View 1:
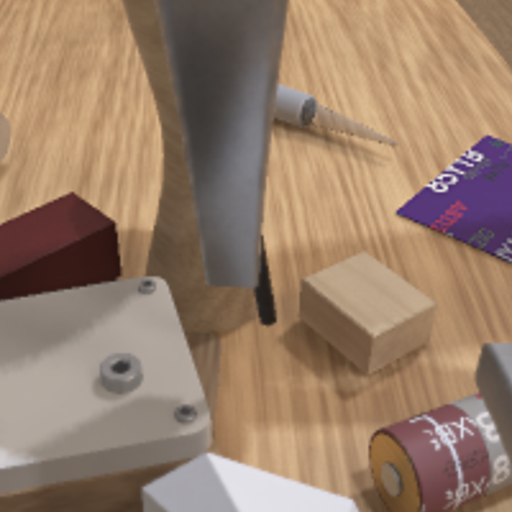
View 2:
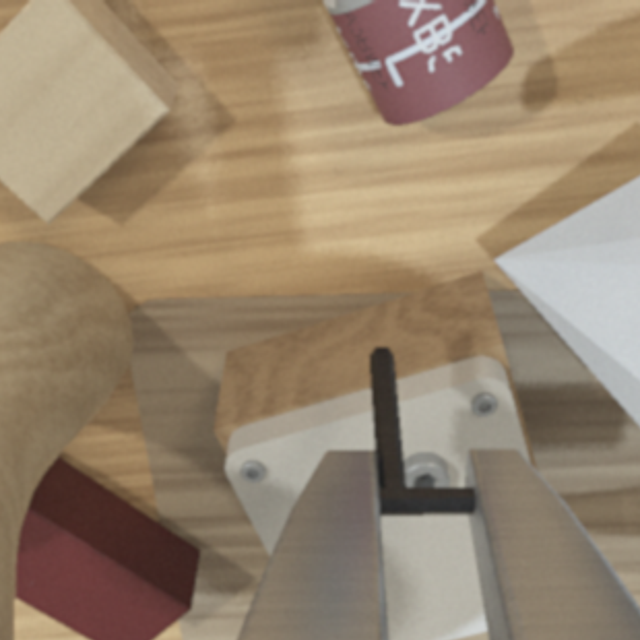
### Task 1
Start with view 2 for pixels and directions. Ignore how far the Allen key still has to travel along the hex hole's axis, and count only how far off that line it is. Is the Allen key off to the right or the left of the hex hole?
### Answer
It's off to the left.

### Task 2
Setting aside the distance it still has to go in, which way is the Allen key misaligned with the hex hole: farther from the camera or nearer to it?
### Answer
Nearer

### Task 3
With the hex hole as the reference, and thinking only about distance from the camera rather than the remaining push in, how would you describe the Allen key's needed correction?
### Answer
Further from the camera

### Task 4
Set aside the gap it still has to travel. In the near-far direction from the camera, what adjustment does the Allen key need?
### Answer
Move it farther from the camera.

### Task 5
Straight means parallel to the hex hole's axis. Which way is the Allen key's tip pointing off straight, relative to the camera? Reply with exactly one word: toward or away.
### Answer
toward

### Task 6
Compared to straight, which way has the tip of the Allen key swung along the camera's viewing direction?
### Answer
Toward the camera
